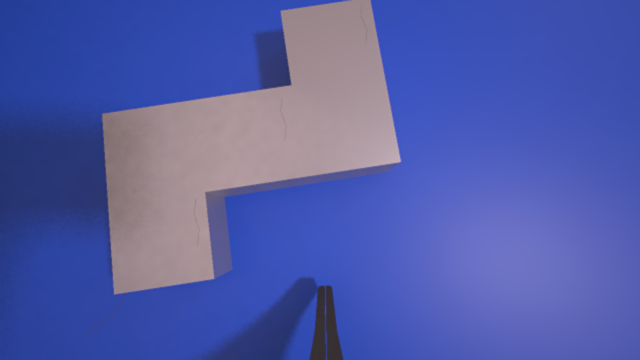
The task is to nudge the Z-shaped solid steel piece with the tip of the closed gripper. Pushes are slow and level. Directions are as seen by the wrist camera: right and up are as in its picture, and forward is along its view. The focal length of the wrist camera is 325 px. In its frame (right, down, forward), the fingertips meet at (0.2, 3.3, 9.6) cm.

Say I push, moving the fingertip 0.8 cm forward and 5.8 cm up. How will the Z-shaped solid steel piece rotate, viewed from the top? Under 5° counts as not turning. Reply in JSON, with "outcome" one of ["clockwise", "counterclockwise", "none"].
{"outcome": "counterclockwise"}
